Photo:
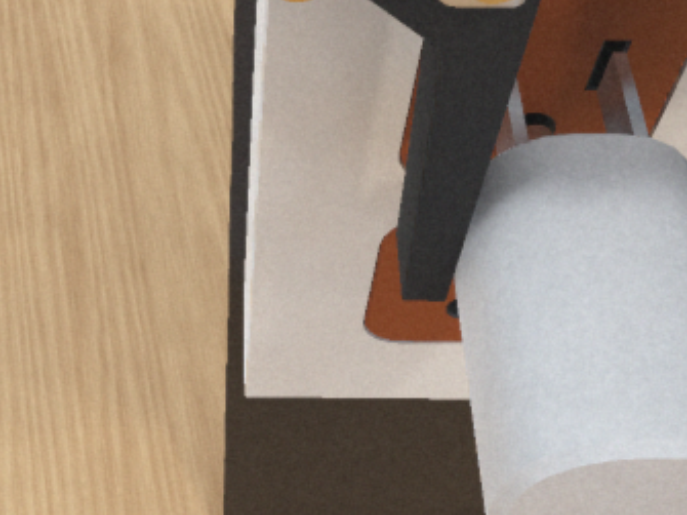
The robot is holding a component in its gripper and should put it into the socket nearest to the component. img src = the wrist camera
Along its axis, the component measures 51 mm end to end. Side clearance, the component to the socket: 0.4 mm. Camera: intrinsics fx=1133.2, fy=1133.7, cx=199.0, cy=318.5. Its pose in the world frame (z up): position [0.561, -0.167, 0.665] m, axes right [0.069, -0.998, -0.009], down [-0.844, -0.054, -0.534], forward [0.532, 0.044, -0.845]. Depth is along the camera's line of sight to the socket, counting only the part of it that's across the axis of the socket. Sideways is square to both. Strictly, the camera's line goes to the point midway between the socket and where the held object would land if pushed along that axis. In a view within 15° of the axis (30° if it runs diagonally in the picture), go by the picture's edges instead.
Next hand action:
It's lined up and straight, so slide it straight in.
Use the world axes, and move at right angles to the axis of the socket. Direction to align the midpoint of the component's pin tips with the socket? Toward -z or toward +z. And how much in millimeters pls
-z, 0.4 mm
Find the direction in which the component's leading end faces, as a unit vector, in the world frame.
[1.00, 0.06, 0.00]
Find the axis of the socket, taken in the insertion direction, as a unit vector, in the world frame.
[1.00, 0.05, 0.00]
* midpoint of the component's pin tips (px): (543, 101)
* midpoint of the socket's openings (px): (540, 97)
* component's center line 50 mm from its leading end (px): (624, 497)
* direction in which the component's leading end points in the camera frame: [0.01, -0.85, 0.53]
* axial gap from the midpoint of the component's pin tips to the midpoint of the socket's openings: 1.1 mm
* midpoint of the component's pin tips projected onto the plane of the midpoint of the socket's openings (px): (541, 94)
